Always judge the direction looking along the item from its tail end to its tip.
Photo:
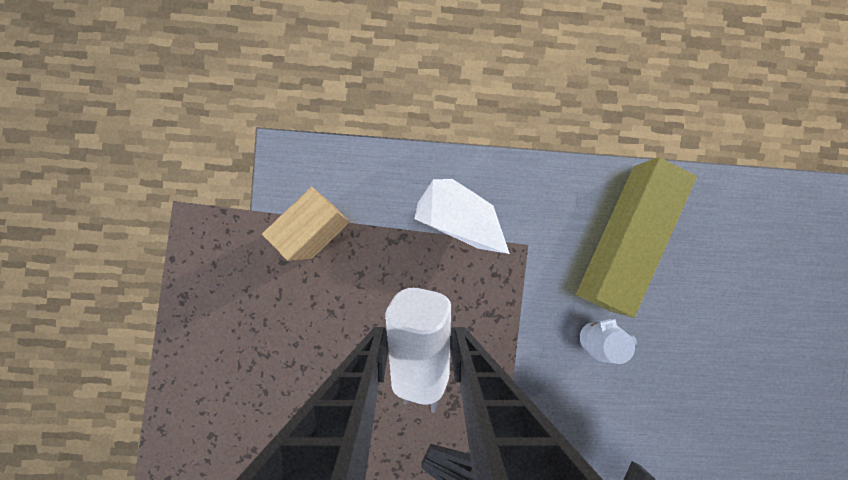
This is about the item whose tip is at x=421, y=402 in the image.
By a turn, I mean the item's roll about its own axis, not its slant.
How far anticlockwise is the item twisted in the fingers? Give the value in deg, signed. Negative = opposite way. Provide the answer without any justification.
-20

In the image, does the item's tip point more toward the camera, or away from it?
Away
